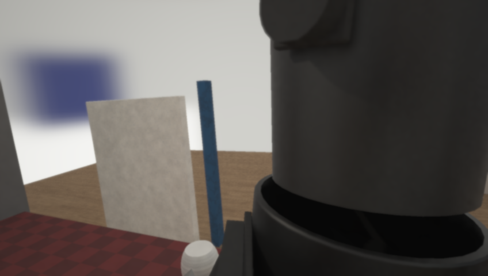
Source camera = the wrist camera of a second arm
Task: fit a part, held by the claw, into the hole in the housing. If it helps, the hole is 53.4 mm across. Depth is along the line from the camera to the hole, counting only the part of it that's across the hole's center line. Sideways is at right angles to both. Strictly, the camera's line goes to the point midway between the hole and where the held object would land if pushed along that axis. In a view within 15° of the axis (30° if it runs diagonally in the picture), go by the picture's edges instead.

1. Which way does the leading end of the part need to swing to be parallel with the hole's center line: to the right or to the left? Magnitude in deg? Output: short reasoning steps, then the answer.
Leading end at [361, 180]
30 mm back along its center line: [368, 72]
If it were straight, that would be at [377, 72]
The difference has a component of 9.3 px to the left
At about 4.12 px/mm, that's 9.3 / 4.12 = 2.3 mm
Its back end leans asin(2.3 / 30) = 4° that way, so its leading end points to the right
Final answer: Left, 4°

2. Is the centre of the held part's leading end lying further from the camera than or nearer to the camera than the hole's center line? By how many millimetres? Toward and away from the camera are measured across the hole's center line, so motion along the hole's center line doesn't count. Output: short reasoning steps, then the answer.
Leading end at [361, 180], hole at [355, 198]
Gap along the axis ≈ 4.7 mm
Pushed straight in, it lands at [359, 195]
Its miss has a component of 3.2 px further from the camera
Scale that way ≈ 1.15 px/mm
Offset = 3.2 / 1.15 = 2.8 mm
Final answer: Further, 2.8 mm

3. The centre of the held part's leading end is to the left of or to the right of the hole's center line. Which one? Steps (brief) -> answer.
Leading end at [361, 180], hole at [355, 198]
Gap along the axis ≈ 4.7 mm
Pushed straight in, it lands at [359, 195]
Its miss has a component of 3.1 px to the right
Scale that way ≈ 3.9 px/mm
Offset = 3.1 / 3.9 = 0.8 mm
Final answer: Right

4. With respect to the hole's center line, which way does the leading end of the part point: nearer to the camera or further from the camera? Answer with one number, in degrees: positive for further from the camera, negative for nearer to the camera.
-2
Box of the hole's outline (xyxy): [260, 170, 483, 258]
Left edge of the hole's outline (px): [267, 178]
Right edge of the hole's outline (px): [477, 225]
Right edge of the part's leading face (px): [476, 194]
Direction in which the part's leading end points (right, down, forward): [-0.02, 0.99, 0.10]
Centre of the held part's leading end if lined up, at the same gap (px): [358, 182]
